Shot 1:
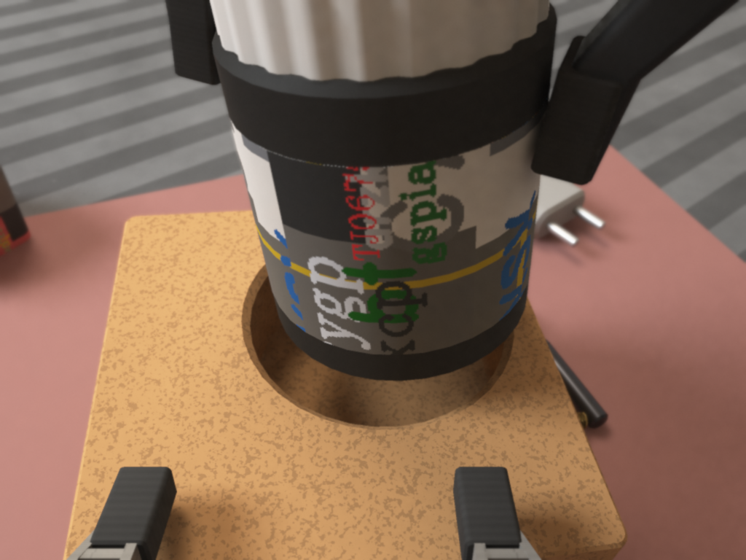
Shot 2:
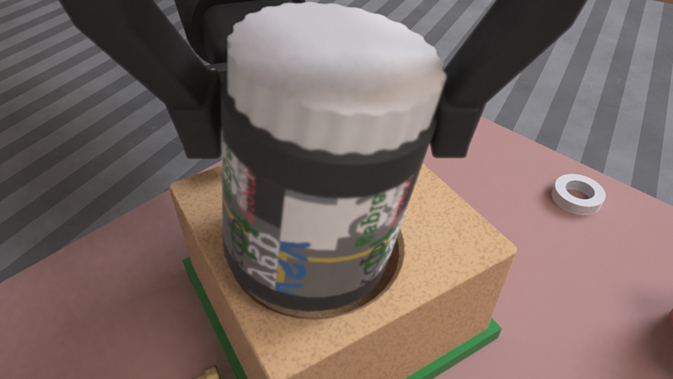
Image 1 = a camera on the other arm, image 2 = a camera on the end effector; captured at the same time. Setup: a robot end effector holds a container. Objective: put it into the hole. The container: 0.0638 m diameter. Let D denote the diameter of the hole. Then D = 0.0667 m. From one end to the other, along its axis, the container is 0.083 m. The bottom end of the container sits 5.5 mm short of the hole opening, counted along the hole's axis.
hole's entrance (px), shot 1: (378, 311)
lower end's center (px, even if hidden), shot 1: (400, 289)
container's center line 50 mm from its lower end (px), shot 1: (388, 111)
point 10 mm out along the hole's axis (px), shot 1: (381, 284)
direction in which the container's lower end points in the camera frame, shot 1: [0.08, 0.74, 0.66]
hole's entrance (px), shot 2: (317, 243)
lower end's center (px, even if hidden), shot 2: (306, 243)
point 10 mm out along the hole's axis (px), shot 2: (316, 226)
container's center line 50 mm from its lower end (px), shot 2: (323, 143)
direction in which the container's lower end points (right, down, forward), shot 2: [-0.15, 0.72, 0.68]
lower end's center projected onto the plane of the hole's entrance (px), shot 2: (307, 252)
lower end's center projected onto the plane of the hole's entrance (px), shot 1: (398, 303)
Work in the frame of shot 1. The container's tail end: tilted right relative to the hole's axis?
no
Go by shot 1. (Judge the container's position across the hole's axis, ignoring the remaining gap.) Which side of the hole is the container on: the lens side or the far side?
the far side
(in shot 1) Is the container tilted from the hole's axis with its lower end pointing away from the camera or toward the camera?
toward
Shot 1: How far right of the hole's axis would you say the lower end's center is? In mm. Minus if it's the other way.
5
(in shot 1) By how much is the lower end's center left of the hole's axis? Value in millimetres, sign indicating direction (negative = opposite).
-5
